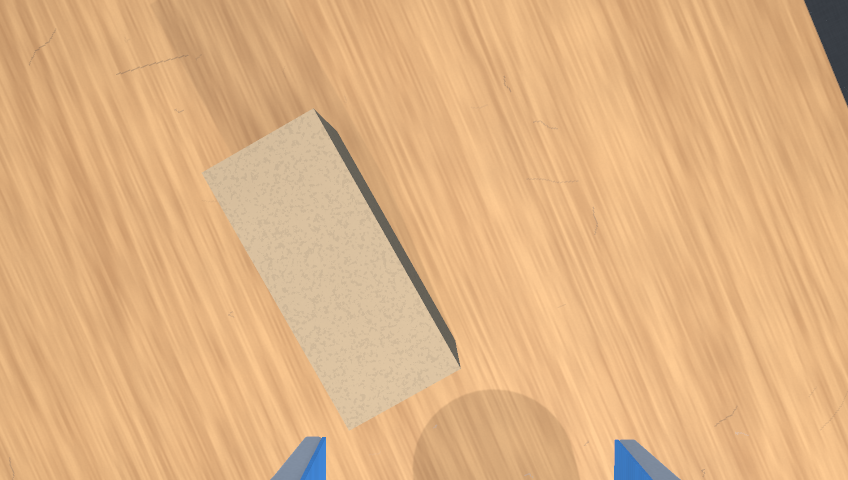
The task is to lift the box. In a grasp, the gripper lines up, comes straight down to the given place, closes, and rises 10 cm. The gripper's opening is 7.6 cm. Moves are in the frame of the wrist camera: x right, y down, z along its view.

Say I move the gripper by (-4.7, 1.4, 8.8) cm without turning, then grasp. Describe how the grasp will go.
A finger catches its edge, and pushes it aside.

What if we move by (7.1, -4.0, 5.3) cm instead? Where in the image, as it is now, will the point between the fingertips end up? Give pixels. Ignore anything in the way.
(651, 295)

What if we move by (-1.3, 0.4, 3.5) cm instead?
(421, 433)

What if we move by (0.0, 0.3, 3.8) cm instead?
(459, 426)

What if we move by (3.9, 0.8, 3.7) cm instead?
(574, 443)
